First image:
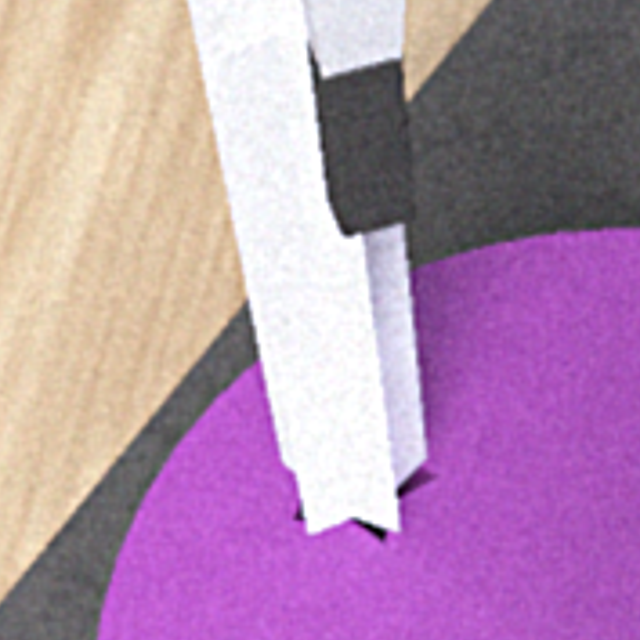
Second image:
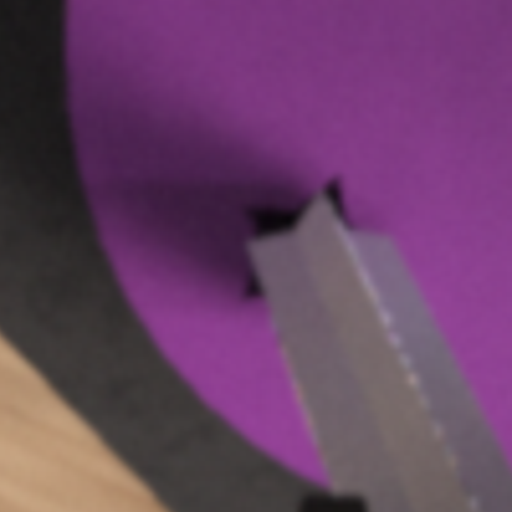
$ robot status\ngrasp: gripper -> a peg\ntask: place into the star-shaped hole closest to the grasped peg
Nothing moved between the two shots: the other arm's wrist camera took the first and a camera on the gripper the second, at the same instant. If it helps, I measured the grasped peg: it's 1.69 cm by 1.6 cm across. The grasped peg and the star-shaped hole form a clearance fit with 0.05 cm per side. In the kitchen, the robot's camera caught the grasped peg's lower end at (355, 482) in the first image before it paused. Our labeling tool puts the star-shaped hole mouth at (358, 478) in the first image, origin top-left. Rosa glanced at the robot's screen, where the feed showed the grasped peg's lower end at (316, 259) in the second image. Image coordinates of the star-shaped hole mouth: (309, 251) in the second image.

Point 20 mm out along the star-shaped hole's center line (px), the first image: (345, 378)
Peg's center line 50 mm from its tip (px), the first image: (316, 235)
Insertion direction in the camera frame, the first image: [0.01, 0.48, 0.88]
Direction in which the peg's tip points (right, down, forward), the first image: [0.00, 0.42, 0.91]
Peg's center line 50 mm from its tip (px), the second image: (405, 465)
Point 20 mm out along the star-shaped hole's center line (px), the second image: (328, 320)
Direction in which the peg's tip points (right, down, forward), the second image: [-0.08, -0.57, 0.82]
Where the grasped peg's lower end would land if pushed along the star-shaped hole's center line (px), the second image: (315, 257)
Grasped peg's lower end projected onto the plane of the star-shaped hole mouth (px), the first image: (355, 485)
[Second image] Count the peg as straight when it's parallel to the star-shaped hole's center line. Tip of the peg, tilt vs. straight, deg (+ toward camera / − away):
2°
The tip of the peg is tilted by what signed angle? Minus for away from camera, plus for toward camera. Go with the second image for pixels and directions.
+2°
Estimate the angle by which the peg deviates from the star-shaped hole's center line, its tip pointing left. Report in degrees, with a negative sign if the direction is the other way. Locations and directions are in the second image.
3
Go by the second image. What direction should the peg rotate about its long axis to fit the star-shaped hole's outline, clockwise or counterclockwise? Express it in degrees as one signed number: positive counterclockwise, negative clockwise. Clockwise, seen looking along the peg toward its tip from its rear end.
-18
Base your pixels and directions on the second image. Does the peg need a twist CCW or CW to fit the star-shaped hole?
It needs an 18° twist CW.
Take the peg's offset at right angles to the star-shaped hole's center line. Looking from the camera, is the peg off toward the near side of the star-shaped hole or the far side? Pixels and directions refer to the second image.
Far side
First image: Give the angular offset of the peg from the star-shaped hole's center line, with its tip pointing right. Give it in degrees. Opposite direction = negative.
1
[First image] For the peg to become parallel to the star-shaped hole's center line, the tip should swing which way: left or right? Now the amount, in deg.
Left, 1 degree
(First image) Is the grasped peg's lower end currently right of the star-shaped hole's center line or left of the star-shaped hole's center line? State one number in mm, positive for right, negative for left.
-0.5
